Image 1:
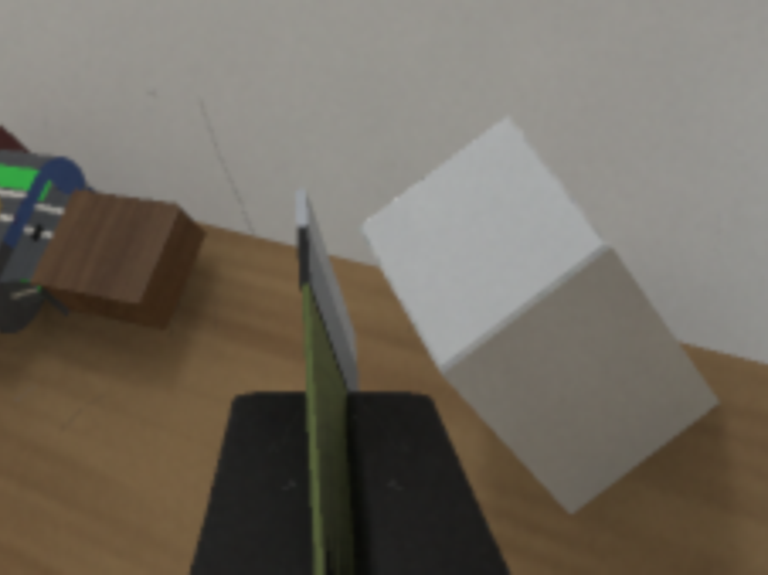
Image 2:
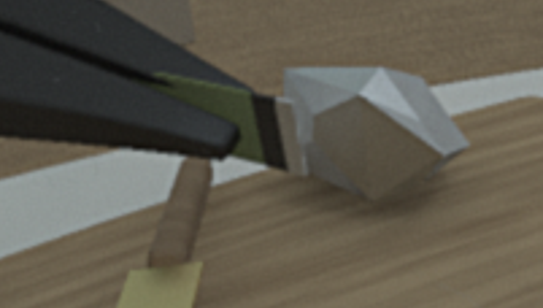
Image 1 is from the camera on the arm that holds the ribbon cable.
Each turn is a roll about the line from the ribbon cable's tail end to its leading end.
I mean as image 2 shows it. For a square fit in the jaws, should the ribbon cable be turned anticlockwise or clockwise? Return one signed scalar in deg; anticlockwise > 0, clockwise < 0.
15
